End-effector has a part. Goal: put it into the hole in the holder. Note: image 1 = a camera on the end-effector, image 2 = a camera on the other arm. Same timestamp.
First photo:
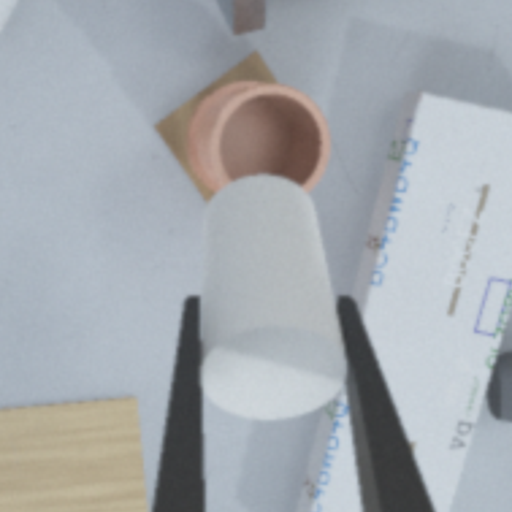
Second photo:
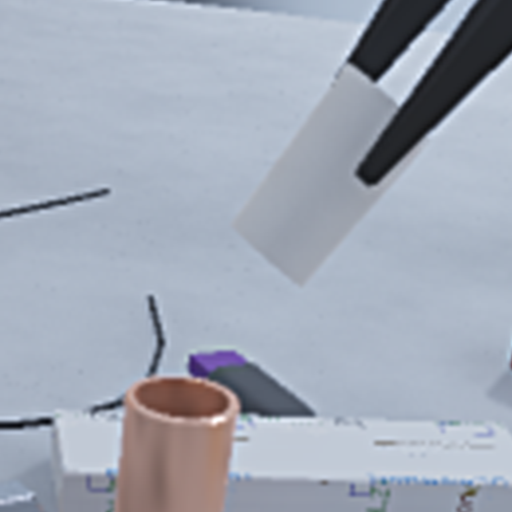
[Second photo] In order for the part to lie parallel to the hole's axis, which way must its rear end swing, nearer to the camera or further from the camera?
nearer

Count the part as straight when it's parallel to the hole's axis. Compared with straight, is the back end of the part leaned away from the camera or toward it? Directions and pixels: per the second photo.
Away from the camera

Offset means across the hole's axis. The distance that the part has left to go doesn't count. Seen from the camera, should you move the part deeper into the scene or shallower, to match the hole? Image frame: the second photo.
Deeper

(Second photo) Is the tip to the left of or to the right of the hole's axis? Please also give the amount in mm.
14 mm right

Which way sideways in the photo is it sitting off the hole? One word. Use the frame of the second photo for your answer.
right

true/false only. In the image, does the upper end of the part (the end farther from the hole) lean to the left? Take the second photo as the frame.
false

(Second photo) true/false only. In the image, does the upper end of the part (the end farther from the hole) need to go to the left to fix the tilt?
true
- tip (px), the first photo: [259, 219]
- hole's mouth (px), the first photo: [270, 146]
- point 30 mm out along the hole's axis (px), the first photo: [295, 151]
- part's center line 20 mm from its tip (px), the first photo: [266, 296]
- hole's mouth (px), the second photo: [182, 397]
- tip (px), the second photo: [266, 256]
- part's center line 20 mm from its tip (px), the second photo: [329, 176]
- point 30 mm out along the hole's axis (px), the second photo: [198, 268]
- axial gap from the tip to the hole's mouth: 35 mm
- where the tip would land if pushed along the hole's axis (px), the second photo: [242, 408]
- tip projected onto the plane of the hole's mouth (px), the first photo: [236, 203]

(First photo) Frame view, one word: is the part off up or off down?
down

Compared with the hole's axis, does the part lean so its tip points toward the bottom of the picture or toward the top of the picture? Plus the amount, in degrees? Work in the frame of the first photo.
34.5 degrees up

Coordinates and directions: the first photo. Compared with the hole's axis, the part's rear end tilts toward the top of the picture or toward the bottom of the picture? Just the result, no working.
down
